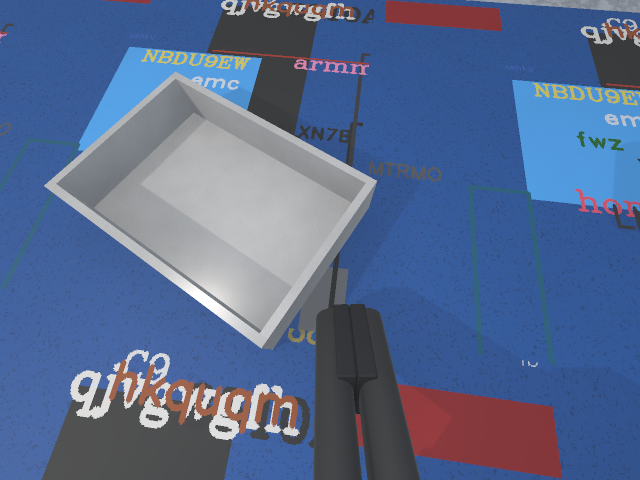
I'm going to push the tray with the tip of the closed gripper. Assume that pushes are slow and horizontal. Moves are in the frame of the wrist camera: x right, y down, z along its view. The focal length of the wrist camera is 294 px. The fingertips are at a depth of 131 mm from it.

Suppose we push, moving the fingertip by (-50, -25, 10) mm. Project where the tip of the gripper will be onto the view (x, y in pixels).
(240, 265)

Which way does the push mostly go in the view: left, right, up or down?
left

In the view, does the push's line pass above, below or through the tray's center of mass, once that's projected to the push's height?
Below it

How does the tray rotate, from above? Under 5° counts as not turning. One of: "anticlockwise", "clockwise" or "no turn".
clockwise
